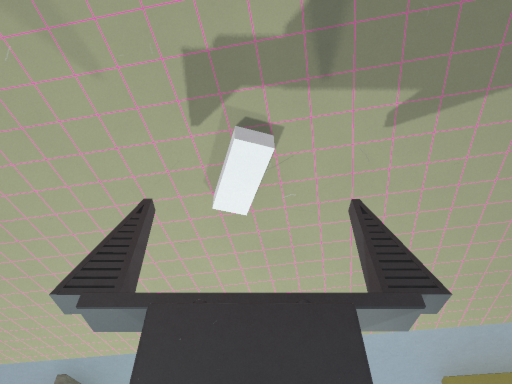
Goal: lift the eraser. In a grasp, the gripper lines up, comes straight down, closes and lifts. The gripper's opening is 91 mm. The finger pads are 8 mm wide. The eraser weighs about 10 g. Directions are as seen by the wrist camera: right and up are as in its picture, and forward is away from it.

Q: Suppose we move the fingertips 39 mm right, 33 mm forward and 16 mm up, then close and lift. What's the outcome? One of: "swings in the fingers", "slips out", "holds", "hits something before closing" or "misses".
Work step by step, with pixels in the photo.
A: Open fingertips: (240, 174) and (402, 174)
Their height above the table: 7 mm
Way in: a finger hits the eraser at (239, 174).
Answer: hits something before closing
